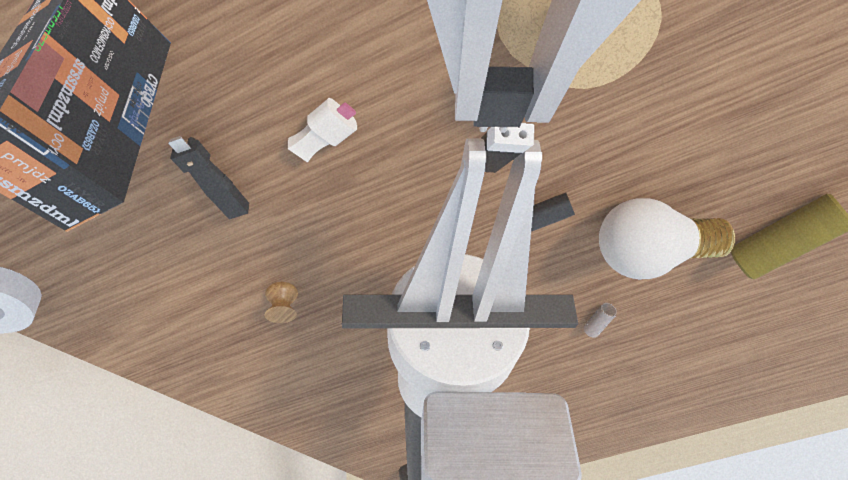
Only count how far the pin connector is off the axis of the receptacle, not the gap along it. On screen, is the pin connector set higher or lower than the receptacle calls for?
lower
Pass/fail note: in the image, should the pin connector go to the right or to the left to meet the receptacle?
To the right
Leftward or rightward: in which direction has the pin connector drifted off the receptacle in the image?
Leftward
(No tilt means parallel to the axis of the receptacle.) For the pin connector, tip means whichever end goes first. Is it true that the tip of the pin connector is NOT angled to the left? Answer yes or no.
yes
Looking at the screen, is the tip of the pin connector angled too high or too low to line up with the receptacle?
Too low
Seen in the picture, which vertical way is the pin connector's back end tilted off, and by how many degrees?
Up, 7°
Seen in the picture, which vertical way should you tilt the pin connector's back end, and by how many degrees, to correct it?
Down, 7°
